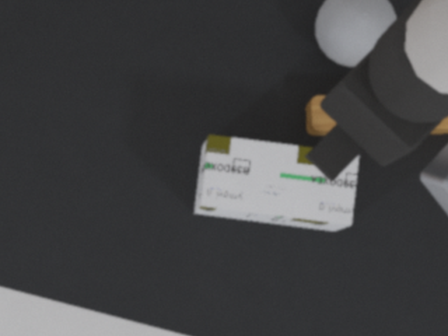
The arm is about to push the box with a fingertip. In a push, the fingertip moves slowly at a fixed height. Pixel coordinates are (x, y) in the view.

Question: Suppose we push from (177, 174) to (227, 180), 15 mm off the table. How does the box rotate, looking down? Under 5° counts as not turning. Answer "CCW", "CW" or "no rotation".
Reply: no rotation
